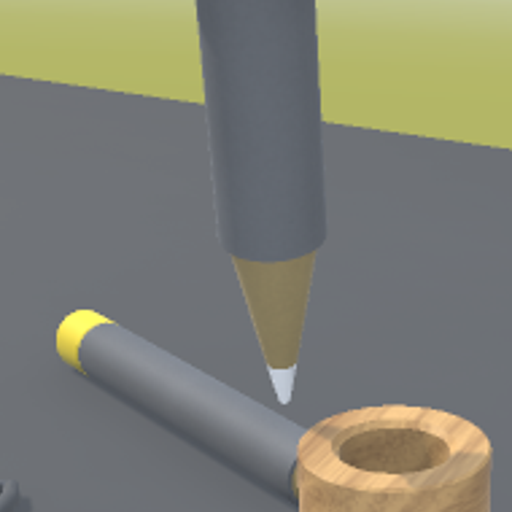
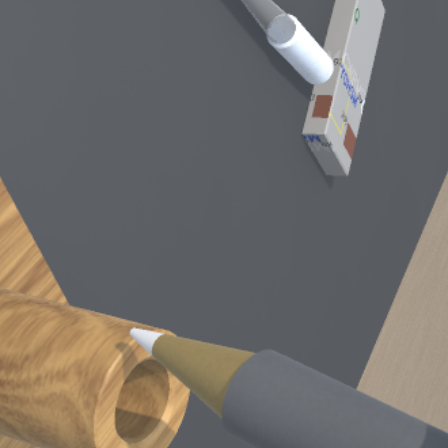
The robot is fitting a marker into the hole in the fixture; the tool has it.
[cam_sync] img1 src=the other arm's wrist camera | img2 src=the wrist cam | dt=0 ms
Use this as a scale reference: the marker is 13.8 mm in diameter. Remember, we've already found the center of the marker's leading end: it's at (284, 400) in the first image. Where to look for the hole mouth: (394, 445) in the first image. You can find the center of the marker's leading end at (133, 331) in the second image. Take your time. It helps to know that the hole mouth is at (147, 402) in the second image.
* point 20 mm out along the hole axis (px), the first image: (393, 300)
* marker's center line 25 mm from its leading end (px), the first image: (272, 234)
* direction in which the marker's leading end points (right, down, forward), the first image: [0.03, 0.74, 0.67]
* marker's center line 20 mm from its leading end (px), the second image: (227, 379)
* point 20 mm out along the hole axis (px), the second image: (245, 431)
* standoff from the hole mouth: 2.6 mm
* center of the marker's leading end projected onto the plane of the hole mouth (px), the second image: (119, 328)
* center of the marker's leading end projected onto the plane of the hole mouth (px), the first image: (285, 418)

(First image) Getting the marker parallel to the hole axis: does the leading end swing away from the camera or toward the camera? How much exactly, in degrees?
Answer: 9.8° toward

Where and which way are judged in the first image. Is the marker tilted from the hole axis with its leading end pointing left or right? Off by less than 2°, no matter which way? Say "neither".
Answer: neither

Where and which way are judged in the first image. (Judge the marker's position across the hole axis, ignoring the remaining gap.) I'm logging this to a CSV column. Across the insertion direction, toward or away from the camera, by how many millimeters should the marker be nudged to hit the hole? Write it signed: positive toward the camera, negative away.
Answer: 8.8

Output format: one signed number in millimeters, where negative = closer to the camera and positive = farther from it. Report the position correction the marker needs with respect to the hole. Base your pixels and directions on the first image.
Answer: -8.8

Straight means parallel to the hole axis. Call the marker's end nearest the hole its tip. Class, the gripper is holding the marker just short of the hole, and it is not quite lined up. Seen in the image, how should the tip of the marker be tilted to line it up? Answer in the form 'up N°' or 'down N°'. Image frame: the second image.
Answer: down 9.6°

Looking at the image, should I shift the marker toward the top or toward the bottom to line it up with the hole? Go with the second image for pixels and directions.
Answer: Shift it toward the bottom of the image.

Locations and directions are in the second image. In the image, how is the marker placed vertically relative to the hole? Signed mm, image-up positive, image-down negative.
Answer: +10.4 mm
